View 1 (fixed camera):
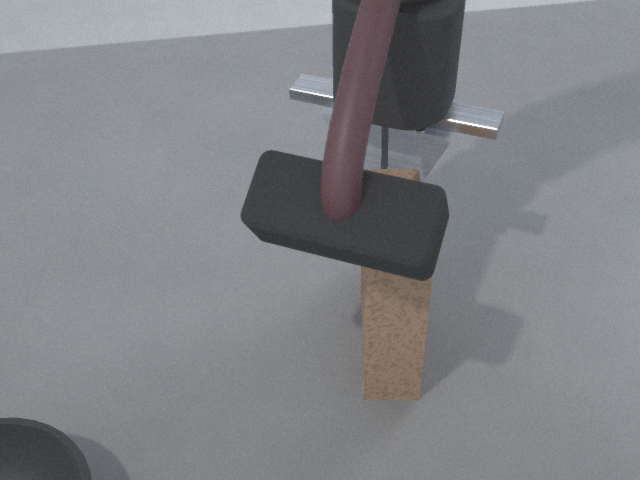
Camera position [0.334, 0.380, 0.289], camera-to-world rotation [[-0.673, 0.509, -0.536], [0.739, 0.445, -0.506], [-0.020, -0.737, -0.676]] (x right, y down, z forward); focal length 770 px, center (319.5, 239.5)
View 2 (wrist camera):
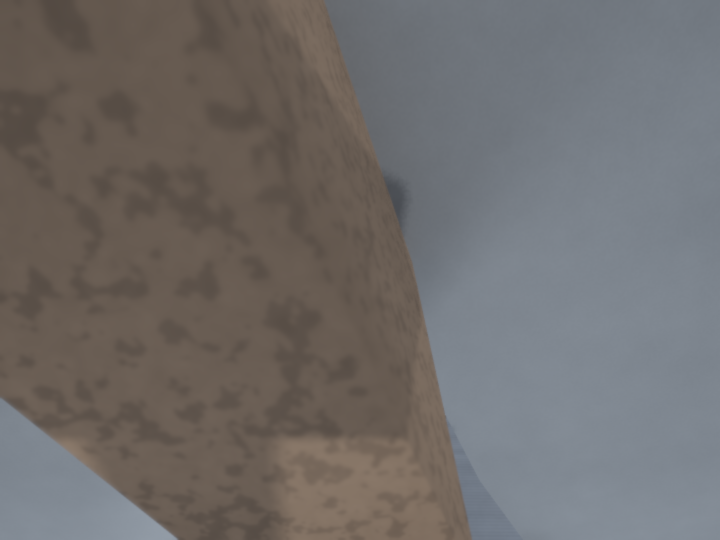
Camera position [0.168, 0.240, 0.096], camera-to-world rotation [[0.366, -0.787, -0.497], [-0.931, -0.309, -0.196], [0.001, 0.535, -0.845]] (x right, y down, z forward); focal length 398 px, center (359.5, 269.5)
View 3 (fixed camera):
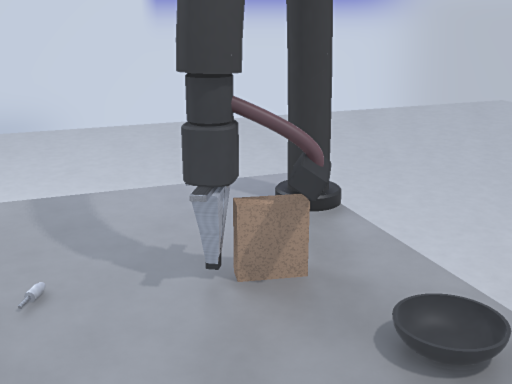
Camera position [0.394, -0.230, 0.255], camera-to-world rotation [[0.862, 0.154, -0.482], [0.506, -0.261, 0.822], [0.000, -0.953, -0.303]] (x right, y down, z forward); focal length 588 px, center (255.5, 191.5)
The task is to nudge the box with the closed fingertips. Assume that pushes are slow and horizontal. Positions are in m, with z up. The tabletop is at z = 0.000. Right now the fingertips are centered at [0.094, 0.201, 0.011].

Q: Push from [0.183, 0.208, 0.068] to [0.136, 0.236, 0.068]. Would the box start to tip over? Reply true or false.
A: true
